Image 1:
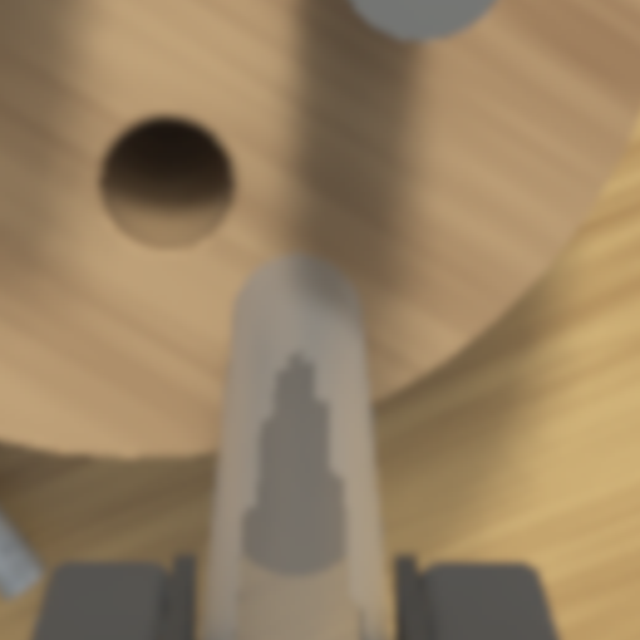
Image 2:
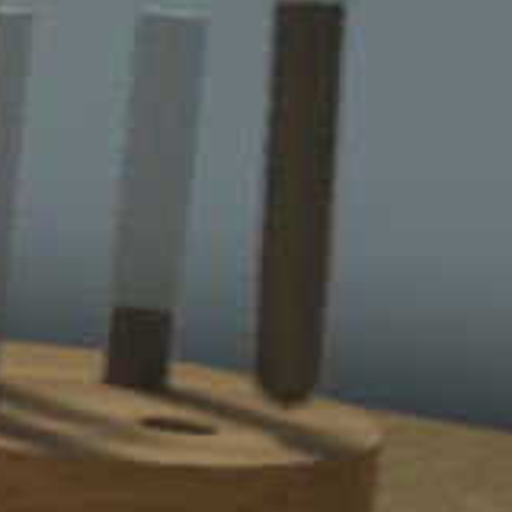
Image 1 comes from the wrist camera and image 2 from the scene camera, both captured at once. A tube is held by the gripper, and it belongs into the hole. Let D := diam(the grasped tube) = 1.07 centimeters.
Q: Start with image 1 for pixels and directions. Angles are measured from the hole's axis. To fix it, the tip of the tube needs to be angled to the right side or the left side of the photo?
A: It needs to be angled to the left side.

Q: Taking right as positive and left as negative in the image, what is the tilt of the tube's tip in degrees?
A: 2°

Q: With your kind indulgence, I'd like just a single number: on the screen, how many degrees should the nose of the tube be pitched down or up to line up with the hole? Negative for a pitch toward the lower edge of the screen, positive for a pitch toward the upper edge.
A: +2°

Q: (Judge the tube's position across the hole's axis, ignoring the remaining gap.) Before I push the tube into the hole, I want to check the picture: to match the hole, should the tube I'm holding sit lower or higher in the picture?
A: higher

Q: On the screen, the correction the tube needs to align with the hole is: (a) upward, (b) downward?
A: (a) upward
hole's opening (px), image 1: (167, 185)
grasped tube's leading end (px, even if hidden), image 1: (297, 305)
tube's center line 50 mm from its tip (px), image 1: (296, 482)
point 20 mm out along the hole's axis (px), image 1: (166, 243)
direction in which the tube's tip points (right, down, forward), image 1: [0.00, -0.37, 0.93]
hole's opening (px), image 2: (179, 425)
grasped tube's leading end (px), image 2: (285, 409)
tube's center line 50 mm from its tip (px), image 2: (307, 48)
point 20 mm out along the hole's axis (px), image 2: (194, 283)
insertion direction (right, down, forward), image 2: [-0.09, 0.99, 0.11]
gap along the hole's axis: 3.8 mm
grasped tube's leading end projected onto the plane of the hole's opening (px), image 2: (282, 436)
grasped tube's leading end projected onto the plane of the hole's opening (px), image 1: (295, 293)
